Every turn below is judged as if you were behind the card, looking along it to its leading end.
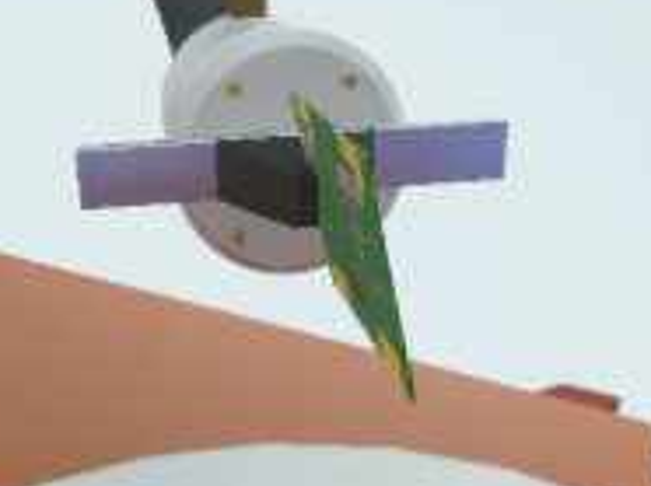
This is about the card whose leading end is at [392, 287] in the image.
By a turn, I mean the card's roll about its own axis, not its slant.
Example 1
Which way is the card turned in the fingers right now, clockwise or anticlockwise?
Clockwise
